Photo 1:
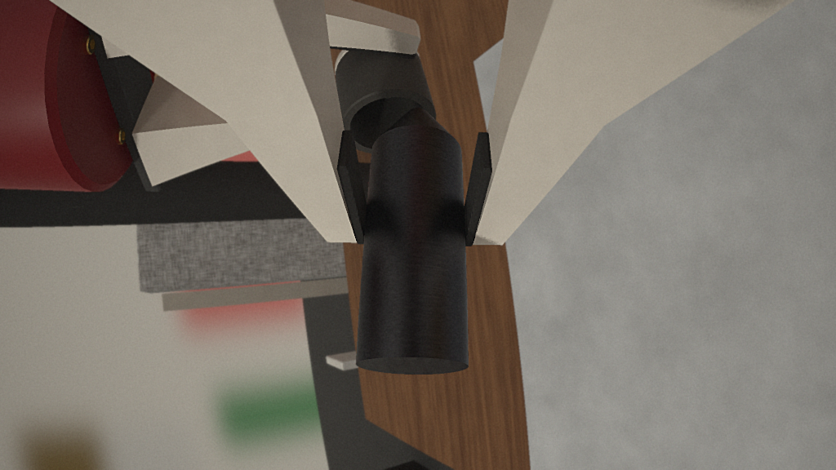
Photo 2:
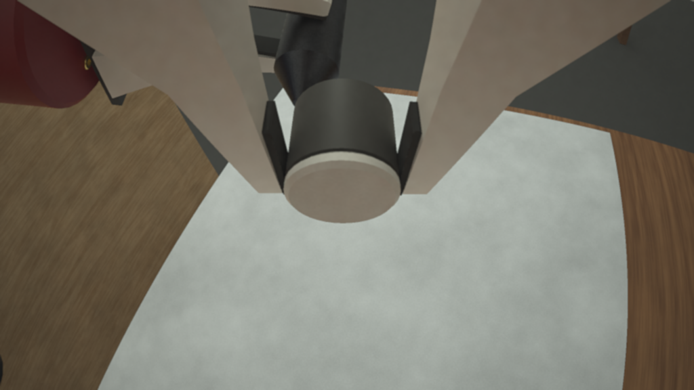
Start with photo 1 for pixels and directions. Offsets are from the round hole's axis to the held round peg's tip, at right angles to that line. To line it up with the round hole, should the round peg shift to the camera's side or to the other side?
the other side
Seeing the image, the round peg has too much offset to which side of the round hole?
The right
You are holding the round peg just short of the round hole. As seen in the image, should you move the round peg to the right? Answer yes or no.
No
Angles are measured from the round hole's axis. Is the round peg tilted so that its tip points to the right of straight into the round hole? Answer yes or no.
yes
